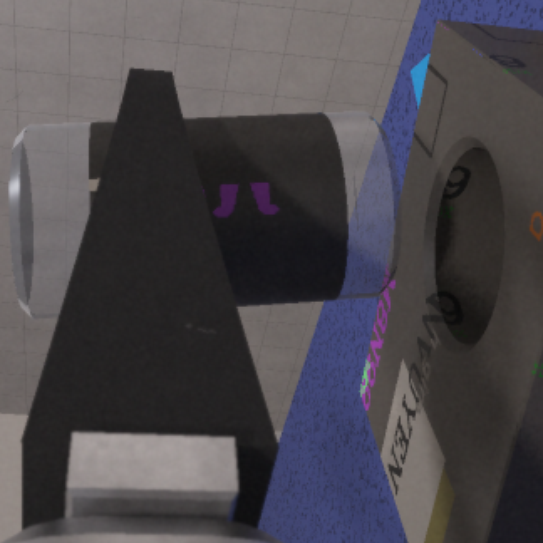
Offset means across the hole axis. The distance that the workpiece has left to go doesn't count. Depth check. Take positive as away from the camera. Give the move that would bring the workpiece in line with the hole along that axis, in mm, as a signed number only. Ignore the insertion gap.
+1.9
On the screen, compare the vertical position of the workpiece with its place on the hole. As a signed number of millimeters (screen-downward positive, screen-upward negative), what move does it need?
+6.7 mm
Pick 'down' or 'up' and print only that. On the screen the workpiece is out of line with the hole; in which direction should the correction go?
down
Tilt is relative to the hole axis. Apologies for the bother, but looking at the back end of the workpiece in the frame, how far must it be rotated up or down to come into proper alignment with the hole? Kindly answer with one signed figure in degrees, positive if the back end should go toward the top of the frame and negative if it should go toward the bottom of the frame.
+8°
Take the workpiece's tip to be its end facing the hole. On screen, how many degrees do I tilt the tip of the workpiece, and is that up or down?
8°, down
